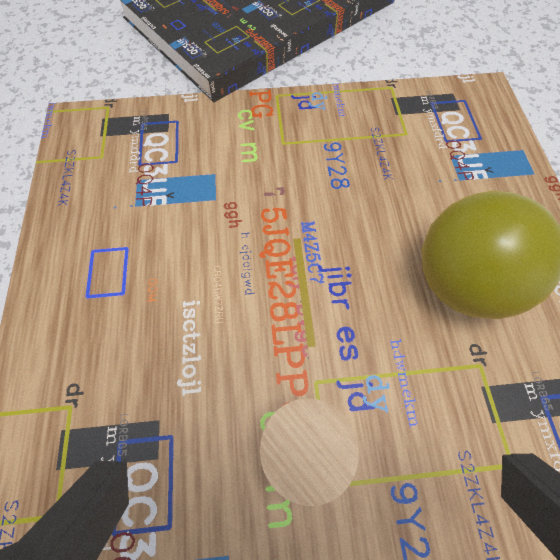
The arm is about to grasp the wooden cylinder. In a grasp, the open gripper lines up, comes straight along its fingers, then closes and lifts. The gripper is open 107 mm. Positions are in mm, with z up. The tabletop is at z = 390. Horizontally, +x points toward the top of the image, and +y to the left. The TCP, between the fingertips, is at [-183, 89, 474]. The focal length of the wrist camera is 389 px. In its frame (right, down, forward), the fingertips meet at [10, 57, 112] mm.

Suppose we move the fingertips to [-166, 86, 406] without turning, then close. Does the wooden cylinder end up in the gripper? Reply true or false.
true

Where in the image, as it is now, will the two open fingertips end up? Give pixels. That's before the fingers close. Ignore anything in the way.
[192, 434] and [422, 429]

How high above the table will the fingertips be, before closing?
16 mm

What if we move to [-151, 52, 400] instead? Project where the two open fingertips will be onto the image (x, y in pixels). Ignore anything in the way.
[266, 403] and [482, 399]

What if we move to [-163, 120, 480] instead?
[26, 408] and [387, 401]
